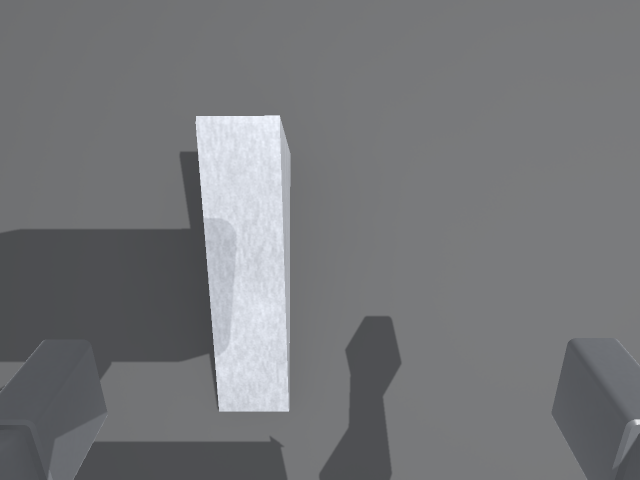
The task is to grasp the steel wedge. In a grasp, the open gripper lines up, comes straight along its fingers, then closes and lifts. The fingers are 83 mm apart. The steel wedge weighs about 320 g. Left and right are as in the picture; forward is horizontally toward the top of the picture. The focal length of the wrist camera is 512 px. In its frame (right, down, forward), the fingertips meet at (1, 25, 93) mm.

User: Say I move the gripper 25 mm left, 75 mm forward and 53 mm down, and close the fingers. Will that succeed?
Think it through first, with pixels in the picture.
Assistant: Open fingertips: (104, 92) and (381, 89)
Their height above the table: 24 mm
Way in: clear.
The fingers overlap it by 21 mm from their tips.
Width at the pads: 22 mm
Once gripped, the pads press on it head-on.
Weight: about 320 g
Center of mass: (250, 238)
The pads can hold that.
Answer: Yes

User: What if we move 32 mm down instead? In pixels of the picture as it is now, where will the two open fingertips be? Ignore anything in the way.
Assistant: (158, 355) and (498, 354)

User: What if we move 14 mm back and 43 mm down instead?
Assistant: (170, 404) and (486, 404)

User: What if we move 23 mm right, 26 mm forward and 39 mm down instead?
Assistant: (257, 251) and (576, 250)

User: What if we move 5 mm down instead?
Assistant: (111, 374) and (546, 373)

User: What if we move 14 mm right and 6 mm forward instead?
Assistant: (178, 347) and (635, 345)
